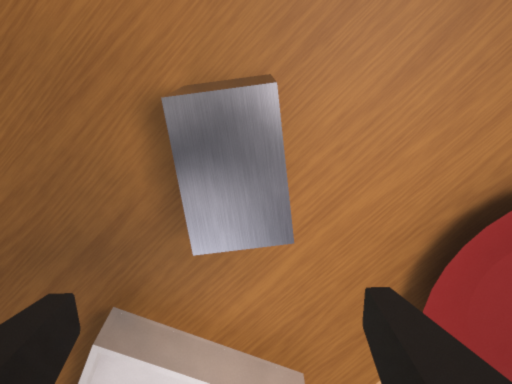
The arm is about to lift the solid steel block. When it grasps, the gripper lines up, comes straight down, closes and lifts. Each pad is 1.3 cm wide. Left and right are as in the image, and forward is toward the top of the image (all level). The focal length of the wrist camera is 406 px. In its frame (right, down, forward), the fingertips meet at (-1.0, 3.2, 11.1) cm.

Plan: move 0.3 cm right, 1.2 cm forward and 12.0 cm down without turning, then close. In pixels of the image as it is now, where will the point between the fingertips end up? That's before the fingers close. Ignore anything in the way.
(242, 156)

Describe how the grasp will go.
It's held firmly, and lifts cleanly.

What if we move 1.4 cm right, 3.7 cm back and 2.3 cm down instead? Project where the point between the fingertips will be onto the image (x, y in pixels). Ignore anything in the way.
(268, 357)

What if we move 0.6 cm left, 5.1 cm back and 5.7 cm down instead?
(218, 328)

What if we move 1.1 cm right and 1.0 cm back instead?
(259, 340)

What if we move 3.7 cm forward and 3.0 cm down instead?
(224, 151)
